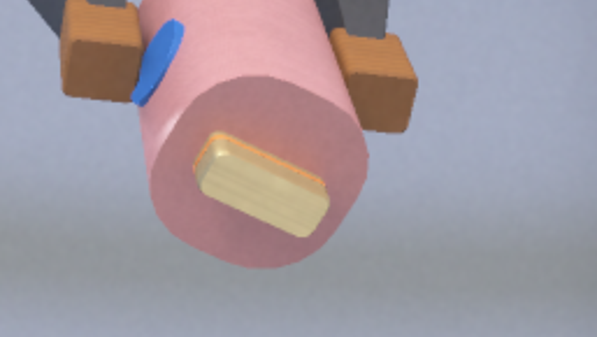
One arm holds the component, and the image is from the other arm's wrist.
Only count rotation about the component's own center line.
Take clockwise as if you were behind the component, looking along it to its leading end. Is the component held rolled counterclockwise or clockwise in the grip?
Counterclockwise

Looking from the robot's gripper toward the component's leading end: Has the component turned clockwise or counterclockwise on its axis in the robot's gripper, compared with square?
Counterclockwise

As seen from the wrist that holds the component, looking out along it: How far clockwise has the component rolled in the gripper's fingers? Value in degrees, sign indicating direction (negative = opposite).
-20

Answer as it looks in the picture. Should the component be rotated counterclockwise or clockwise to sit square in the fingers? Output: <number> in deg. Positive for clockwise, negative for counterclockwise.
-20
